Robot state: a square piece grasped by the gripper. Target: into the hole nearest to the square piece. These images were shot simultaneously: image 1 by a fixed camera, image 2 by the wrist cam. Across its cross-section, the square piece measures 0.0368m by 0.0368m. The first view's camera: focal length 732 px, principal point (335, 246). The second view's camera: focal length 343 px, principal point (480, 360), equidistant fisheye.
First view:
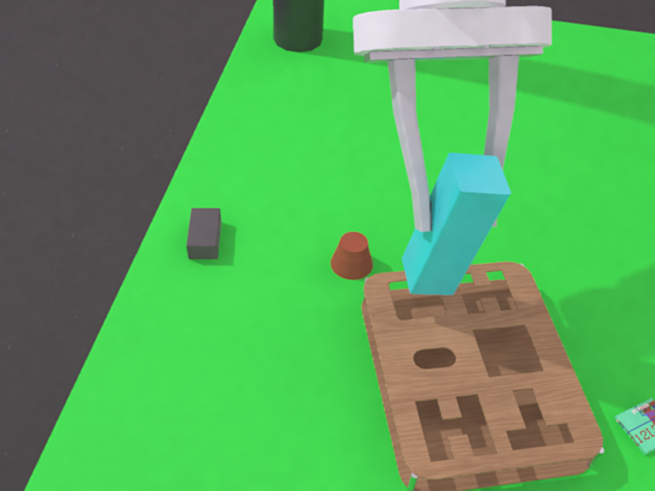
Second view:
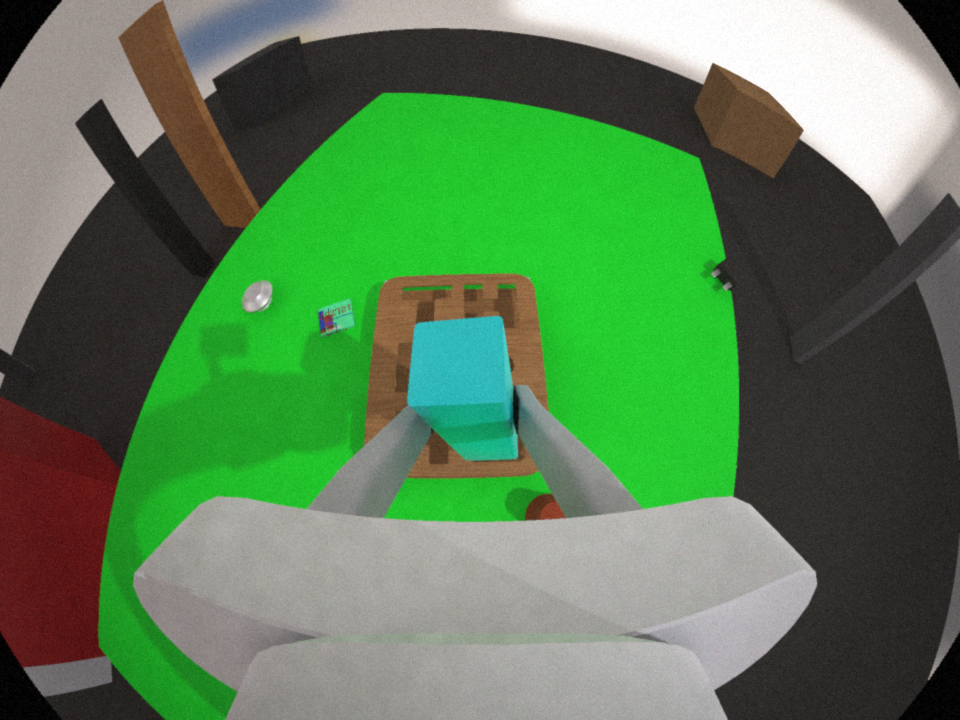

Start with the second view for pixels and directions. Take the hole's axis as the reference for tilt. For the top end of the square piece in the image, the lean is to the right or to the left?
left
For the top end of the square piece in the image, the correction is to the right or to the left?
right
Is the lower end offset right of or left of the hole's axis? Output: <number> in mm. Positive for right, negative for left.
-6.2
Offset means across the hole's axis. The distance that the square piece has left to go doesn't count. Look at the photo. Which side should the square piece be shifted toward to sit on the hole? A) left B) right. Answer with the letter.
B
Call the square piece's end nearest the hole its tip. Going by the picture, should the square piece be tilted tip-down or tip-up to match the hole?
tip-up
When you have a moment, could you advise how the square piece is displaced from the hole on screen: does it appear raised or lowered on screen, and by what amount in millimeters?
Lowered, 3.4 mm
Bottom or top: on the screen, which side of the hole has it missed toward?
bottom
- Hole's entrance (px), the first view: (417, 298)
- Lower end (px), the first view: (427, 275)
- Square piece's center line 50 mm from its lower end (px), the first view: (448, 235)
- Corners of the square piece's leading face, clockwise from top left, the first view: (401, 256), (444, 258), (454, 295), (410, 294)
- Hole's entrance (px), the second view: (497, 435)
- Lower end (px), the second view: (490, 433)
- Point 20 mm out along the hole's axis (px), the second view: (499, 430)
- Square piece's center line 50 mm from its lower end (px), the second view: (480, 411)
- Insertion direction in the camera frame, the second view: [-0.01, 0.40, 0.91]
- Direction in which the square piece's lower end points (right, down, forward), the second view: [0.14, 0.45, 0.88]
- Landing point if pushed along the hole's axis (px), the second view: (489, 440)
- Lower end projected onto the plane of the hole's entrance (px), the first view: (423, 294)
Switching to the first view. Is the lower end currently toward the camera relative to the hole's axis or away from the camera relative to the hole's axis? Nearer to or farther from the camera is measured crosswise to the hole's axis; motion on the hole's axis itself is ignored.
Away
